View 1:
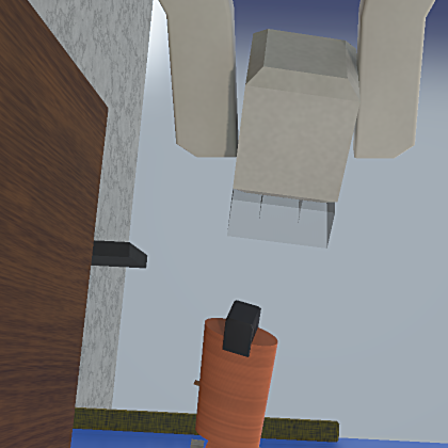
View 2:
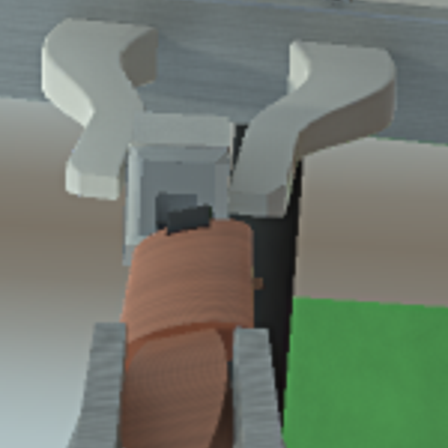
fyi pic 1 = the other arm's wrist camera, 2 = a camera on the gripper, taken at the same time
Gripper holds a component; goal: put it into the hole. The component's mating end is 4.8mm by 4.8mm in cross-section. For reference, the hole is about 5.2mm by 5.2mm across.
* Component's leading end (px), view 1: (243, 311)
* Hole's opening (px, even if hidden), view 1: (279, 210)
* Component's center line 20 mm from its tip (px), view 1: (233, 385)
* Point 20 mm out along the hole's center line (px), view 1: (262, 312)
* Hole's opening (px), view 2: (176, 215)
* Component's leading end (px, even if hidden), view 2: (194, 228)
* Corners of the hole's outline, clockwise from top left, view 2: (156, 192), (197, 194), (196, 237), (154, 235)
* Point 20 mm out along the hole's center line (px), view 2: (171, 272)
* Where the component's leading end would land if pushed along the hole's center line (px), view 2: (198, 153)
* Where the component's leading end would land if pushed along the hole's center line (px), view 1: (264, 175)

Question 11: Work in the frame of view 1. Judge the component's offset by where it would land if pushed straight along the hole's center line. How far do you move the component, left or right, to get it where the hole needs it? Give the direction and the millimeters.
2.9 mm right

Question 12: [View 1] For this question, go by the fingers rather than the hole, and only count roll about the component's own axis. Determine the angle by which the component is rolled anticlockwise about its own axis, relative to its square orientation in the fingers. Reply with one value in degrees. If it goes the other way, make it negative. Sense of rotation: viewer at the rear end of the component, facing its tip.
13

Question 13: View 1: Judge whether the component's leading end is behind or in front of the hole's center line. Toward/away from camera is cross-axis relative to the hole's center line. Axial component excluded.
Behind

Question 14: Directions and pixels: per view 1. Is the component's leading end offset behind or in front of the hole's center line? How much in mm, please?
7.5 mm behind

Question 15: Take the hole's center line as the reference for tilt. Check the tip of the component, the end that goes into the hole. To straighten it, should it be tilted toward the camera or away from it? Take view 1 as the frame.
Away from it

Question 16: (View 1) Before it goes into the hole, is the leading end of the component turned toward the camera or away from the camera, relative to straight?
toward

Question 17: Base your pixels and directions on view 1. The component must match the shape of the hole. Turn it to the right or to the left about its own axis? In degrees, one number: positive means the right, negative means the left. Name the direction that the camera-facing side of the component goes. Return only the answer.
13

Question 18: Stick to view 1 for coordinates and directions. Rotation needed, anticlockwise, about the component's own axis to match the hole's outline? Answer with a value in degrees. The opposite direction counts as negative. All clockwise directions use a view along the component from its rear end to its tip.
-13

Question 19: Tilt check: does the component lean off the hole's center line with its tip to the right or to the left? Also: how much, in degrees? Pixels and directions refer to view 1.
1 deg left
